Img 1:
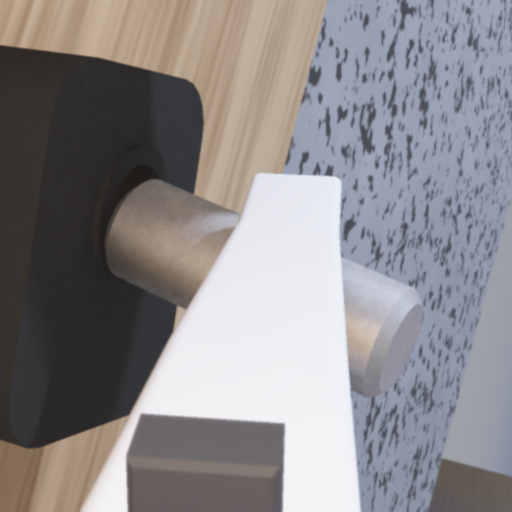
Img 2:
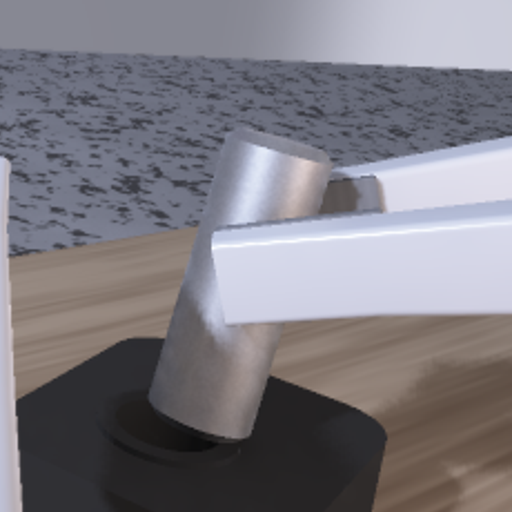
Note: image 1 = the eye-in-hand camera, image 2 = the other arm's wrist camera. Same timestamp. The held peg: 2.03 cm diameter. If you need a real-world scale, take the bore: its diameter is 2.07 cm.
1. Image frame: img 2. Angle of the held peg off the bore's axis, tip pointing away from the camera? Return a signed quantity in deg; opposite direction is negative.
-10

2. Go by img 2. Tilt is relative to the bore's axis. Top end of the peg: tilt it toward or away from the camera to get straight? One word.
toward

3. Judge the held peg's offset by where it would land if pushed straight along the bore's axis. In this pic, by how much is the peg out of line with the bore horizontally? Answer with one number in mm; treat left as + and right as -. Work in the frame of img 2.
-5 mm

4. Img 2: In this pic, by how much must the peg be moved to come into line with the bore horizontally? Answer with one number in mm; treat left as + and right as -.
+5 mm

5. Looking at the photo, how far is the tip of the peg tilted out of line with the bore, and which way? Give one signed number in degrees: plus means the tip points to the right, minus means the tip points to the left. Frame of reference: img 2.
-7°

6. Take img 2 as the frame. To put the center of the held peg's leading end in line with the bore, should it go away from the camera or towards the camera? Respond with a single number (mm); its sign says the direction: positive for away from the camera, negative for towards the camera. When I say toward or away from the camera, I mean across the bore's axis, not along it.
0
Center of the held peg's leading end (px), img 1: (131, 224)
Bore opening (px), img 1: (137, 215)
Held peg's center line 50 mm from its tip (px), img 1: (359, 328)
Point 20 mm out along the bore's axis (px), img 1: (227, 233)
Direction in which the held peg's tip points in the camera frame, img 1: [-0.84, -0.33, 0.44]
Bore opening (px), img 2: (168, 424)
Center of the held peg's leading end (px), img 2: (196, 423)
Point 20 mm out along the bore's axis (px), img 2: (184, 330)
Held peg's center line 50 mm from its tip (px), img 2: (269, 179)
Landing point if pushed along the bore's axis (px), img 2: (194, 432)
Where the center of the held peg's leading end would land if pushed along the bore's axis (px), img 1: (123, 223)

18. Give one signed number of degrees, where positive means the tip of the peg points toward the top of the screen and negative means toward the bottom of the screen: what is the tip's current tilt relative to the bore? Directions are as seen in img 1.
12

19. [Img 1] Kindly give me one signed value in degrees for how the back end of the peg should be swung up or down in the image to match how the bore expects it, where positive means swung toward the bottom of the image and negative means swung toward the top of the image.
-12°

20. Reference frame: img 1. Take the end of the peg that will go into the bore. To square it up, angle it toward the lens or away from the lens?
Toward the lens

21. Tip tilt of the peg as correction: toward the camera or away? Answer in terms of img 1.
As correction, the tip should be tilted 2° toward the camera.
